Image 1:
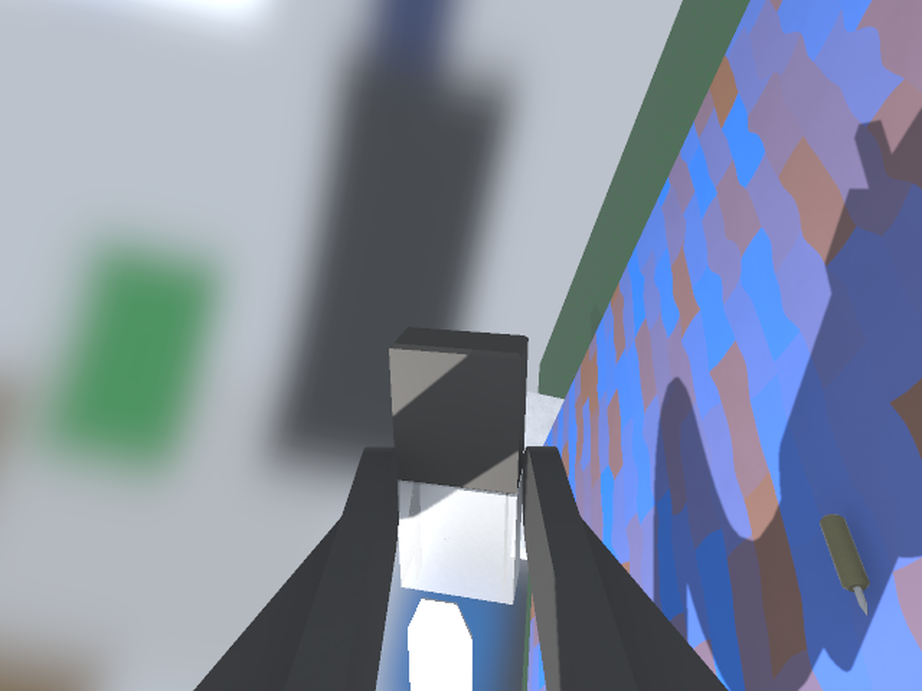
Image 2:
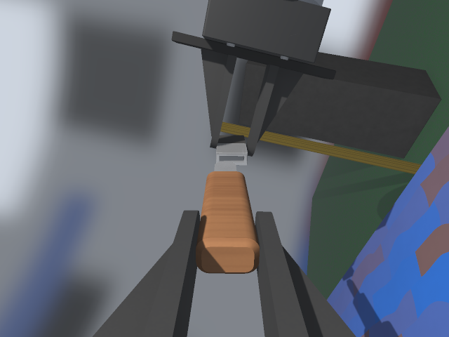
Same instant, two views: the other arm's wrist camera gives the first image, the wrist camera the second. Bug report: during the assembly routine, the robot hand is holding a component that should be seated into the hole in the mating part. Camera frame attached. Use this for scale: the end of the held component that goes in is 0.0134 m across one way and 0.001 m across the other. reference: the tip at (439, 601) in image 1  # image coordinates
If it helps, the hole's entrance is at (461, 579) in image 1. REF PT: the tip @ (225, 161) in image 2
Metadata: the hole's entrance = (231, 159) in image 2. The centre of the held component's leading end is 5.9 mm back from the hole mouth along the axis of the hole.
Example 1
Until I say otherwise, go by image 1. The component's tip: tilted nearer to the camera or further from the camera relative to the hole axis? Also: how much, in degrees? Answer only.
2.5 degrees further

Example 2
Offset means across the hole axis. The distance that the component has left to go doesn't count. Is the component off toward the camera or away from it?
away

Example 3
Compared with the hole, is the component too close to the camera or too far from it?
Too far

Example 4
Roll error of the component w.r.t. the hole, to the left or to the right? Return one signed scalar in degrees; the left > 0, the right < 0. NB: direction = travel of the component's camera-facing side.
0.0

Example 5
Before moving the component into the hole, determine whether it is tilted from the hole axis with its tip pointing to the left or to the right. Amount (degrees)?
0.1 degrees left

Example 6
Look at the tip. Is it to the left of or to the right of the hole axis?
Left

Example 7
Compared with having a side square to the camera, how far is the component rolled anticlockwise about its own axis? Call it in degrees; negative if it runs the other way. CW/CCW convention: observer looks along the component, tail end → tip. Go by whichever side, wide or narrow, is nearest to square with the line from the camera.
15.1

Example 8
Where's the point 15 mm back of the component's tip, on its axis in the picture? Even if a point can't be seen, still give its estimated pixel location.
(440, 658)

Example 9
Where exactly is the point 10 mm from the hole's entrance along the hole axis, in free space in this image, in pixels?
(461, 618)

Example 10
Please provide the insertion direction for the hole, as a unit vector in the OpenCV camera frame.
[0.00, -0.93, -0.37]

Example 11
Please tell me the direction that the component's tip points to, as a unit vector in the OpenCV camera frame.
[-0.01, -0.94, -0.33]

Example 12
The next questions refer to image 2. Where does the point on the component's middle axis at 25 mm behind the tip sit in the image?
(225, 173)

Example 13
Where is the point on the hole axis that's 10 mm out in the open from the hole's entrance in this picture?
(231, 164)

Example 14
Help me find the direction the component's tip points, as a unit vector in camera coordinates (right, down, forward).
[-0.01, -0.30, 0.95]

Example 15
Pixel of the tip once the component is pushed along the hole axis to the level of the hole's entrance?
(225, 158)

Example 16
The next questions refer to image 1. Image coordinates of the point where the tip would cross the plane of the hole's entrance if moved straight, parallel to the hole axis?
(438, 577)
